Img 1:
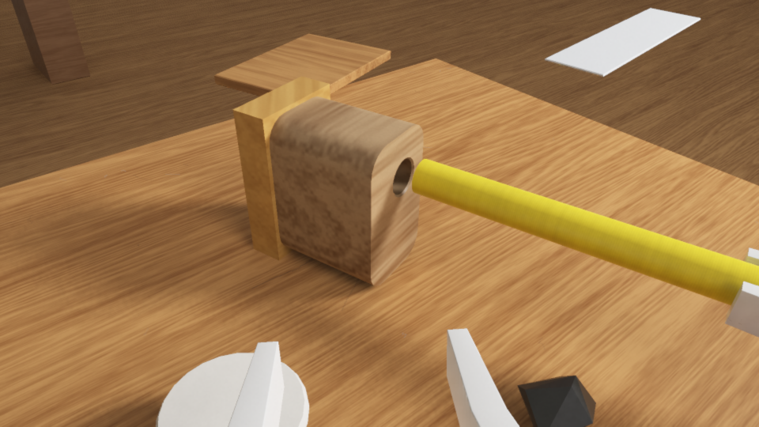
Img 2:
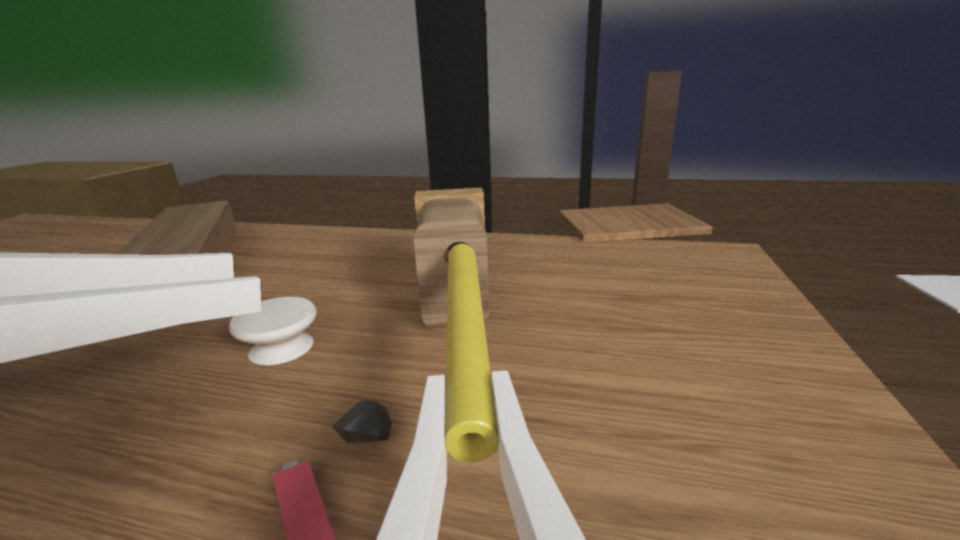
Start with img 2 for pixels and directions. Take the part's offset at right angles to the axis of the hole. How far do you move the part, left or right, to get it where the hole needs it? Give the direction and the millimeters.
1.2 mm left
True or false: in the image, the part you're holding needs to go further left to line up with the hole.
True
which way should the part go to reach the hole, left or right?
left
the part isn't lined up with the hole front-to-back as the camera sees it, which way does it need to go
back, away from the camera
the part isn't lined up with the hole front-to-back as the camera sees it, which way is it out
forward, toward the camera
